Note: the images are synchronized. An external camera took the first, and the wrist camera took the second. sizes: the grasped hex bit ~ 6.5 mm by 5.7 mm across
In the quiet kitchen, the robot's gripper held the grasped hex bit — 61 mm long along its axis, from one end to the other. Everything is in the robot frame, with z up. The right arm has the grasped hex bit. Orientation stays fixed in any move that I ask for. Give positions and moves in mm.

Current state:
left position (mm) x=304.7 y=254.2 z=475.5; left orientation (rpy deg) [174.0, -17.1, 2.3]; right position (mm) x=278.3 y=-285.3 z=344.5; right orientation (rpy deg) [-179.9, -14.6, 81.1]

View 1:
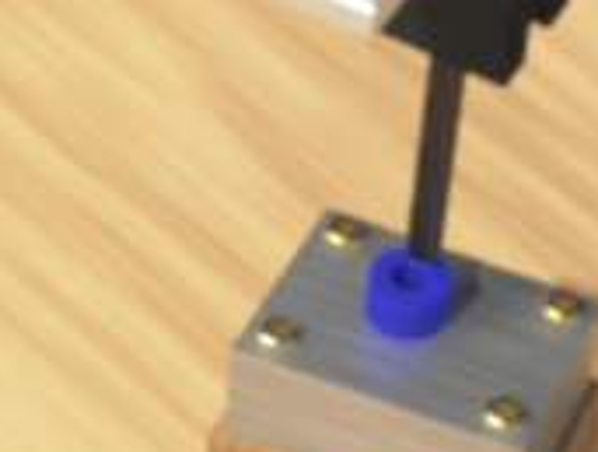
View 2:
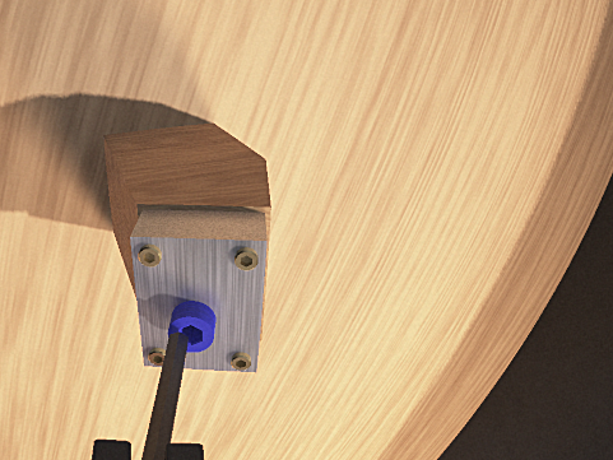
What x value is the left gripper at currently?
304.7 mm
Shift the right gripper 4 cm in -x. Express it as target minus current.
x=-40.0 y=0.0 z=0.0
